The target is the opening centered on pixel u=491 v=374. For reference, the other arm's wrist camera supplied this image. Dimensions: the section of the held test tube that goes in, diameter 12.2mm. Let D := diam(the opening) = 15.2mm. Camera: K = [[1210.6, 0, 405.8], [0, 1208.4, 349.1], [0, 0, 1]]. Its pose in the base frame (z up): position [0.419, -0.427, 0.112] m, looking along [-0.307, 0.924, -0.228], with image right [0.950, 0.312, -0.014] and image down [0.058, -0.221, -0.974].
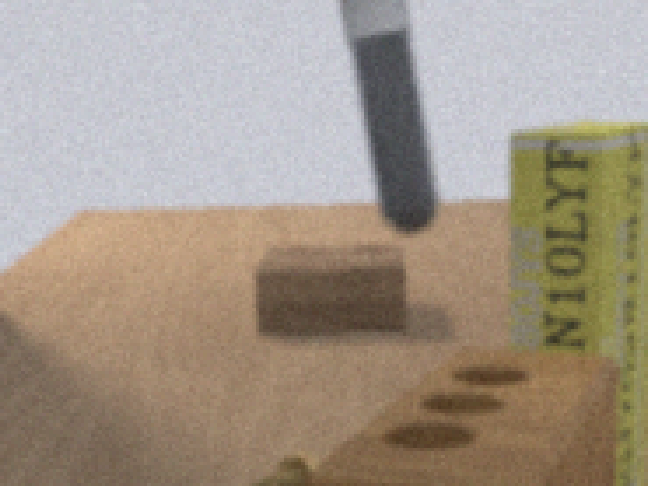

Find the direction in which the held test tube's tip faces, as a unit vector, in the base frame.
[0.17, 0.00, -0.99]

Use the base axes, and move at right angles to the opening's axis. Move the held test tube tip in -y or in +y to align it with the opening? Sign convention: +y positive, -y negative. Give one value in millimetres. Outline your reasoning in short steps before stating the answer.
Move right ≈ 14.4 mm, along [0.96, 0.28, 0.00]
Move away from the camera ≈ 0.3 mm, along [-0.28, 0.96, 0.00]
y: 14.4 × 0.28 + 0.3 × 0.96 = 4.3 mm
Answer: +4.3

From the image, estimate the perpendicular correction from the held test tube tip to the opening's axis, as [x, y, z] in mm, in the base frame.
[13.7, 4.3, 0.0]

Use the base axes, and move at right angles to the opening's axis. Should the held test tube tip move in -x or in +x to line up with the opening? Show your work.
Move right ≈ 14.4 mm, along [0.96, 0.28, 0.00]
Move away from the camera ≈ 0.3 mm, along [-0.28, 0.96, 0.00]
x: 14.4 × 0.96 + 0.3 × -0.28 = 13.7 mm
Answer: +x

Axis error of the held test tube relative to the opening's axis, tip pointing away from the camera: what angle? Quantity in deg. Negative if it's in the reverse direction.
-3

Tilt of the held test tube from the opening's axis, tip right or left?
right

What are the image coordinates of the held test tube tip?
(414, 235)

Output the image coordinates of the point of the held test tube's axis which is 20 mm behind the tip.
(395, 128)

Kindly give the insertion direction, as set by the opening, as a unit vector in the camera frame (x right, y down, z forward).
[0.01, 0.97, 0.23]

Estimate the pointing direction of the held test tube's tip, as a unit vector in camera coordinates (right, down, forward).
[0.18, 0.97, 0.17]

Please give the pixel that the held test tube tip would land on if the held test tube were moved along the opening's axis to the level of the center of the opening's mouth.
(416, 375)
